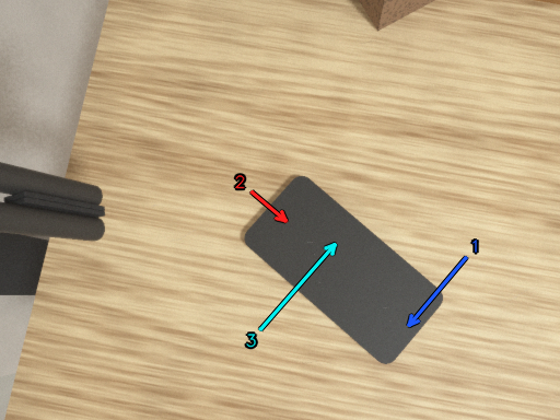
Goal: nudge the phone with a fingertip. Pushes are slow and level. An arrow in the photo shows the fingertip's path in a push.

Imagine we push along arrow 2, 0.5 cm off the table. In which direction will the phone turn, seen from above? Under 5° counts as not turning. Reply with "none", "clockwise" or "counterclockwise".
none
